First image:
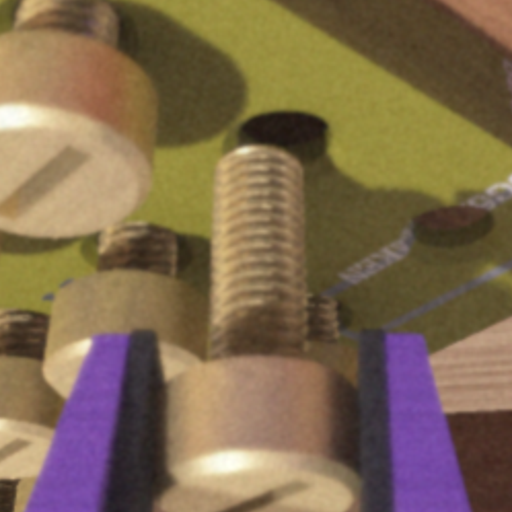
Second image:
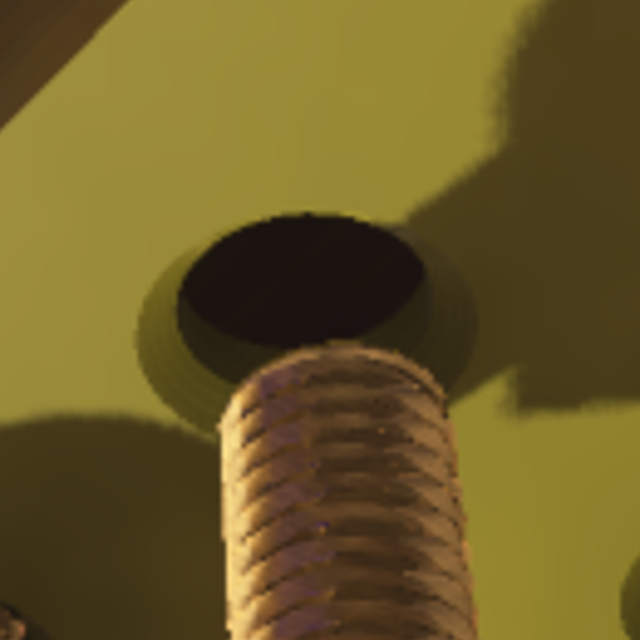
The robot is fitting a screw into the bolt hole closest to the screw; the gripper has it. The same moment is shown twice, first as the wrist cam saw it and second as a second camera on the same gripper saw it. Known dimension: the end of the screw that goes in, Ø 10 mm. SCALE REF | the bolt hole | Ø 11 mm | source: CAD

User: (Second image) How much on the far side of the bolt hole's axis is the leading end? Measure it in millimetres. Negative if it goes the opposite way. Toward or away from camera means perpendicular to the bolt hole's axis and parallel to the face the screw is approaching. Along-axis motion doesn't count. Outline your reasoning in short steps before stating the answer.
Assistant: The second image: leading end at (335, 417), bolt hole at (307, 335)
The first image: leading end at (258, 169), bolt hole at (285, 149)
Let g be the gap along the axis, d the offset away from the second image's camera, and s the offset to the right in the second image
s ≈ 0.9 mm
In the second image it looks 3.5 mm out along the axis: 0.71 g + 0.7 d = 3.5
In the first image it looks -3.0 mm across the axis (right is positive): -1.0 d + 0.03 s = -3.0
Solving: g = 1.9 mm, d = 3.0 mm
=> 3.0
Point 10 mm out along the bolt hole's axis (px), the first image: (286, 225)
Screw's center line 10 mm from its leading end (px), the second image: (351, 601)
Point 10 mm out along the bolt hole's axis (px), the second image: (321, 515)
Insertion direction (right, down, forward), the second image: [-0.10, -0.66, 0.74]
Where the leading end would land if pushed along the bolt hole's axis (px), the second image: (333, 383)
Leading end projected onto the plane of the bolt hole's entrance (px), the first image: (258, 155)
